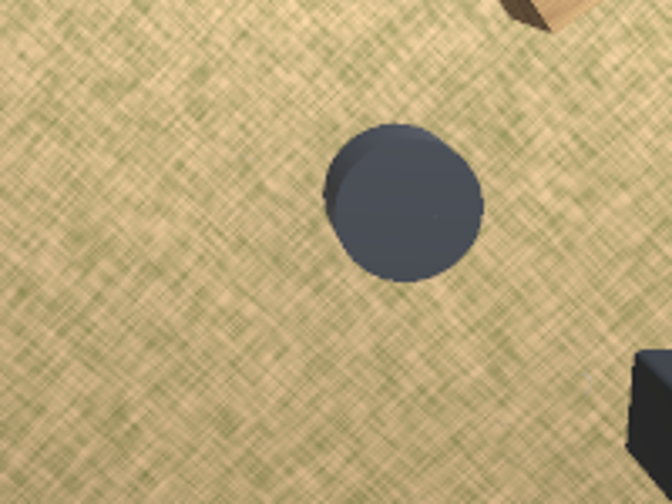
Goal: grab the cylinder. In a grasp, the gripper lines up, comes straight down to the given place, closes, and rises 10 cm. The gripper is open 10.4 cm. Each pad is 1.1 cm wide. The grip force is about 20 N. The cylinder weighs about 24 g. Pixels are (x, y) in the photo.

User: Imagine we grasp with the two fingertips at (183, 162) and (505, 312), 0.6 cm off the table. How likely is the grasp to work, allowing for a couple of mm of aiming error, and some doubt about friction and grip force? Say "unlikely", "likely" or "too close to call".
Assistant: too close to call
